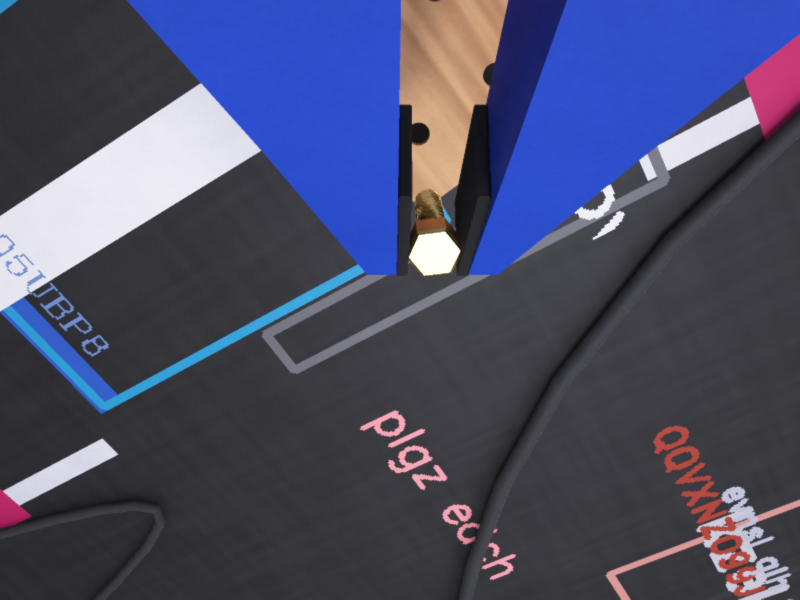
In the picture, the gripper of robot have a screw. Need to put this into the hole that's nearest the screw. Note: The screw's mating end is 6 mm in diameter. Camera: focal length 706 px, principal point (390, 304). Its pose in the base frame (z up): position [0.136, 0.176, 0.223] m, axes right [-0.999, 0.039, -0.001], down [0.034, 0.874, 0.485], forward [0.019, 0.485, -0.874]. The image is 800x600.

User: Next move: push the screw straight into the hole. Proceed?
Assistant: Yes. It's lined up and straight, so push it straight in.

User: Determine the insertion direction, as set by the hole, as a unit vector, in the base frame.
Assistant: [0.00, 0.00, -1.00]

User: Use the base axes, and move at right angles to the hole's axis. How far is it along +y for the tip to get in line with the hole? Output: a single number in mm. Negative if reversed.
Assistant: 0.1

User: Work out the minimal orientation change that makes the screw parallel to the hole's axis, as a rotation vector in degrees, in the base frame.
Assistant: [0, 0, 0]

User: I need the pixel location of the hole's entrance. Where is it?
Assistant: (418, 134)

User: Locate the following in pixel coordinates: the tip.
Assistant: (428, 201)

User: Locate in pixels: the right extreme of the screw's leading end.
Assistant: (441, 199)

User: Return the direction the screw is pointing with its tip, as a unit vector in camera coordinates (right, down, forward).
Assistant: [0.00, -0.49, 0.87]

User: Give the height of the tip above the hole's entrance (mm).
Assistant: 53.9 mm

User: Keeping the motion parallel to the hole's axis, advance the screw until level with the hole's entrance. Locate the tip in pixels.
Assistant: (419, 133)
